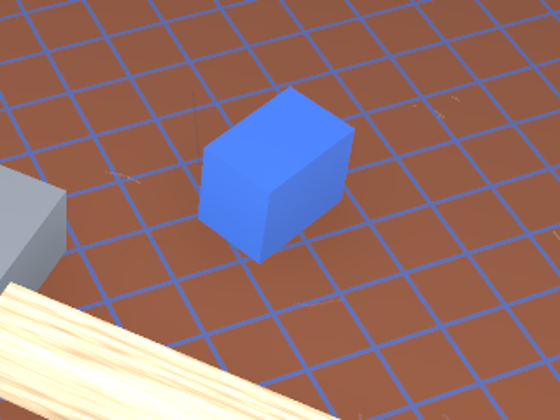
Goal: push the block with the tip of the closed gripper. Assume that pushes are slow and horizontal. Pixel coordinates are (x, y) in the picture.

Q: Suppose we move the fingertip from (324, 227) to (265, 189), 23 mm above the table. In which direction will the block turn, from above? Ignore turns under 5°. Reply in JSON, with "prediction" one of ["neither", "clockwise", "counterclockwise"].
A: {"prediction": "clockwise"}

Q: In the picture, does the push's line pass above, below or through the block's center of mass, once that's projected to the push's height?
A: Below it

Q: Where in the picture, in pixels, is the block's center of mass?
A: (275, 174)

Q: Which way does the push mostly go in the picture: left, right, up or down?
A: left
